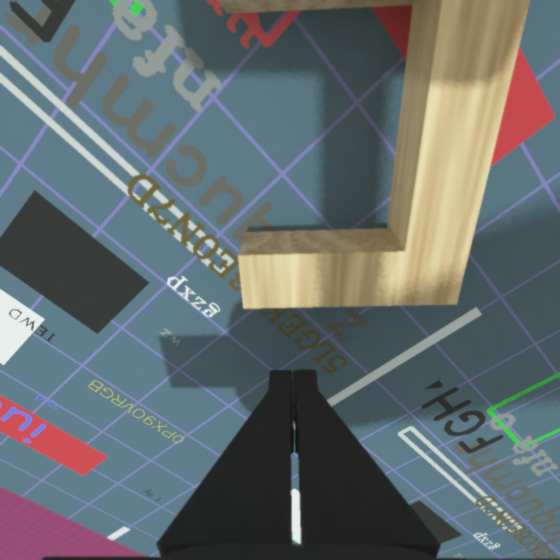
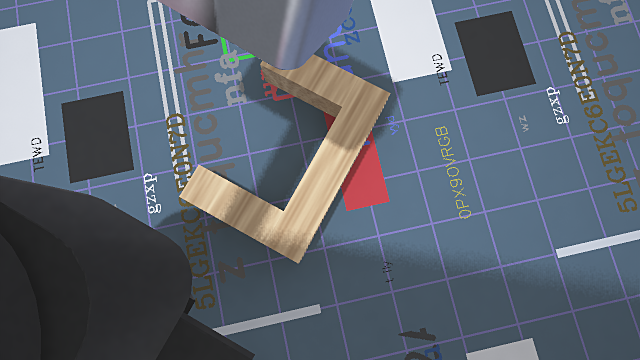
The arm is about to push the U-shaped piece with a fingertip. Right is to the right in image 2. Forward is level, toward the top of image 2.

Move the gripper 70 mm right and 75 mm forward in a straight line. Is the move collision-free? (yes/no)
no
